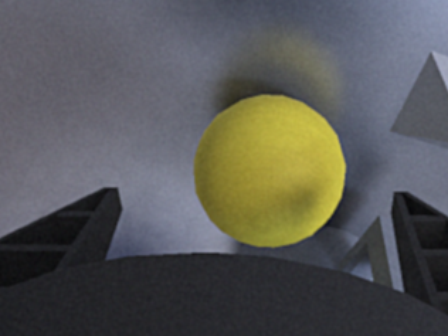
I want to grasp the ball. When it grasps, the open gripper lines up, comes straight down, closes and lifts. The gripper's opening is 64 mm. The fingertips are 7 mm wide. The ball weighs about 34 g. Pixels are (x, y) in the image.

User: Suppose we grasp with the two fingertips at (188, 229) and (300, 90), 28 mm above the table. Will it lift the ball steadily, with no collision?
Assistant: Yes
